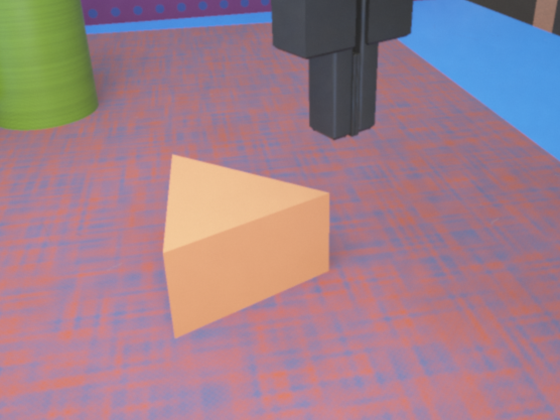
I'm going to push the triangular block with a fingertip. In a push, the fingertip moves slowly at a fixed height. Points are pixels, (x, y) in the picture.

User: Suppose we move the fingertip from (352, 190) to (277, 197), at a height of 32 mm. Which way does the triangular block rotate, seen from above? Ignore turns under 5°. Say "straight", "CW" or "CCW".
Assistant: CW
